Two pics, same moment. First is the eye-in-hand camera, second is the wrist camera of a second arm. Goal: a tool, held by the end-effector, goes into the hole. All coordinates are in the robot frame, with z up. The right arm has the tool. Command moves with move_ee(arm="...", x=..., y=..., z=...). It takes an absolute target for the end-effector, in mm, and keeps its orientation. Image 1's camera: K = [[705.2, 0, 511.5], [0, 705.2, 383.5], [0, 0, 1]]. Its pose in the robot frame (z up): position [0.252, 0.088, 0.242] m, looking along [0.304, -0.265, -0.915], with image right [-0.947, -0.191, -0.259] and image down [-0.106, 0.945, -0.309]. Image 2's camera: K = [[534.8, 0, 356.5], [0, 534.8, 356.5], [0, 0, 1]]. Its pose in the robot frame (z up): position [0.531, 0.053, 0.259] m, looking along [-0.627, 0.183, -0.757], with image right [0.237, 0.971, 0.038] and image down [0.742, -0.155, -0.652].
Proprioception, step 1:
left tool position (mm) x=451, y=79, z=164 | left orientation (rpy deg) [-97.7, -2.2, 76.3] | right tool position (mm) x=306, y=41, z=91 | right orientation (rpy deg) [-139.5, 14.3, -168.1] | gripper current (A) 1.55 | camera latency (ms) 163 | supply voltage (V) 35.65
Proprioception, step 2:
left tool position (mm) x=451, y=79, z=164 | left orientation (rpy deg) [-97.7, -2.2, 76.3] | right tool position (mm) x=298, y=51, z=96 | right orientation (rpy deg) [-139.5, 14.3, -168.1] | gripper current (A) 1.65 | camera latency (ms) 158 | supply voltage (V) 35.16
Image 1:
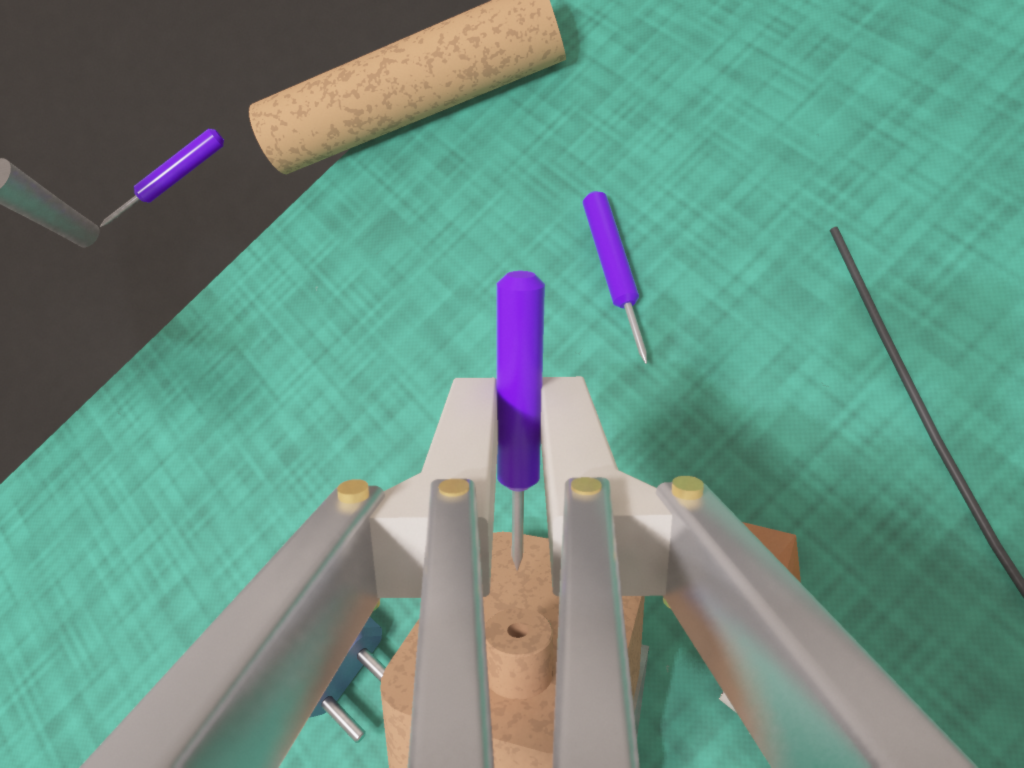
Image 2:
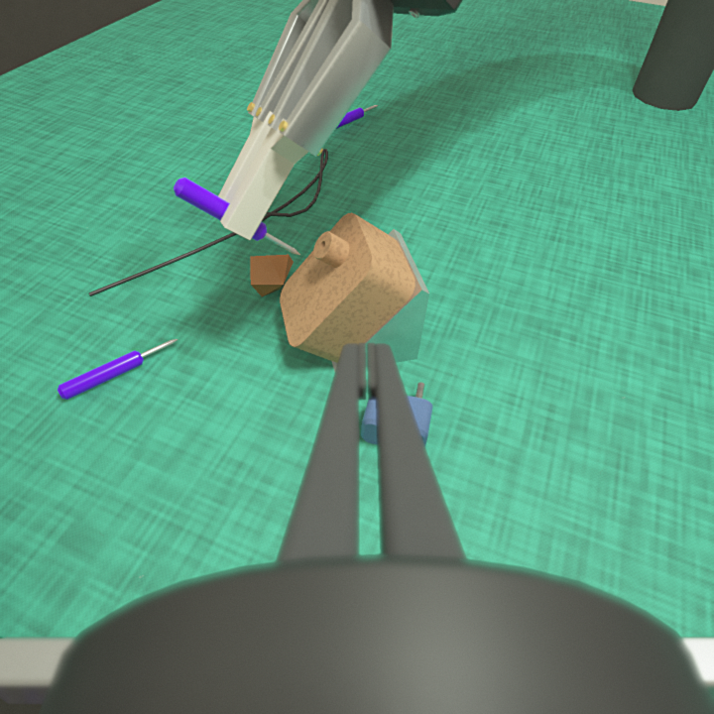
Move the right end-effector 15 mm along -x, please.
move_ee(arm="right", x=283, y=51, z=96)
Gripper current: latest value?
1.65 A
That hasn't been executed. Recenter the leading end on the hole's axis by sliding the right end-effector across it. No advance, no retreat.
move_ee(arm="right", x=295, y=57, z=104)
